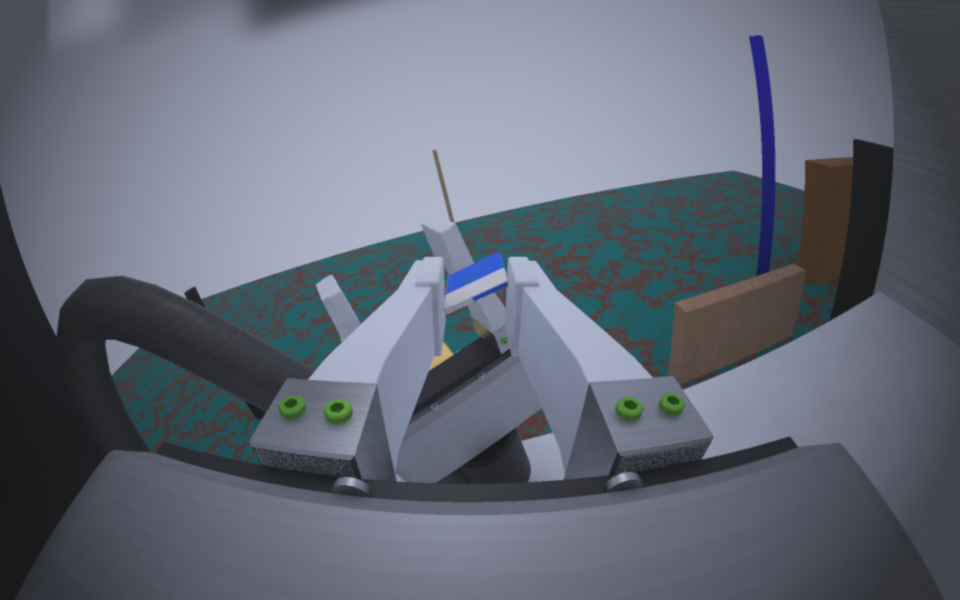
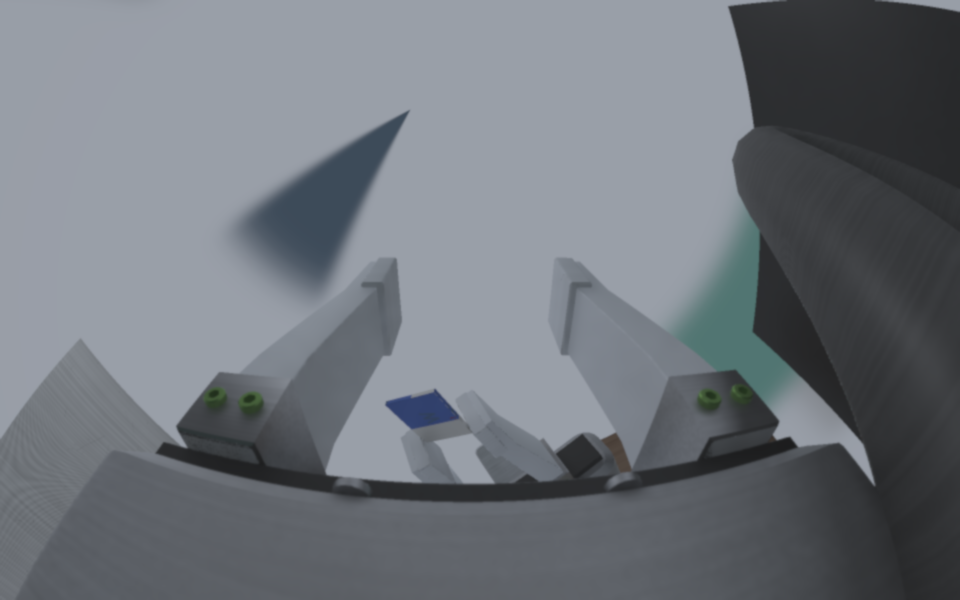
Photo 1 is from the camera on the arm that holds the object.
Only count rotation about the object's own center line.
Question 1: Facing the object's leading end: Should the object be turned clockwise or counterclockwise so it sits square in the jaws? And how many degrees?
27° counterclockwise
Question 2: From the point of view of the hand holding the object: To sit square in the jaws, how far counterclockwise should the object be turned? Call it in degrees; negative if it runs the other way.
-27
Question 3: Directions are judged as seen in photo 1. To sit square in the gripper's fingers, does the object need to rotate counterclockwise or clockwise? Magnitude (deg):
27° clockwise
